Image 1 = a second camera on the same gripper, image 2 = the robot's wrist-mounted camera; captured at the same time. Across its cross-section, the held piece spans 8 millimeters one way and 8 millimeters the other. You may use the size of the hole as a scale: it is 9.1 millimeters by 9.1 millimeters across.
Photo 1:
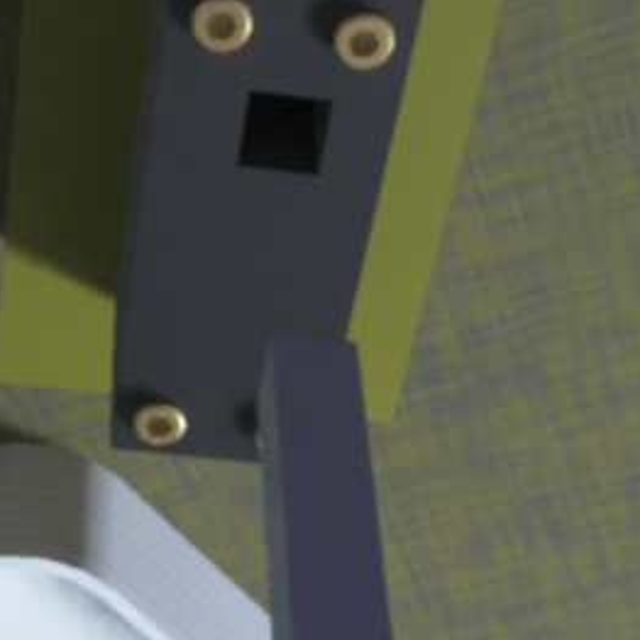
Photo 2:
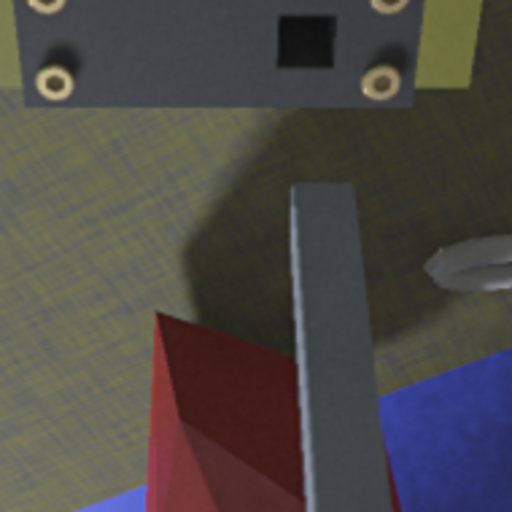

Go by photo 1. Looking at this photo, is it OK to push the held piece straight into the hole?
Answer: Yes. It's lined up and straight, so slide it straight in.
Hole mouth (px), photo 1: (284, 133)
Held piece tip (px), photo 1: (306, 372)
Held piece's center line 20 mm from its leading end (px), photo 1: (319, 513)
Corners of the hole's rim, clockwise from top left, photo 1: (249, 90), (333, 100), (318, 175), (236, 166)
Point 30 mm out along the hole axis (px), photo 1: (296, 293)
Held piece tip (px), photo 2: (321, 208)
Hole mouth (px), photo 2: (306, 42)
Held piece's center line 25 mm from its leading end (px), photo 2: (332, 332)
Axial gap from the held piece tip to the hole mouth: 42.7 mm
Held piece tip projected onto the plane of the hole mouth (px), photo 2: (306, 44)
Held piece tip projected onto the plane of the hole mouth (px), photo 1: (288, 134)
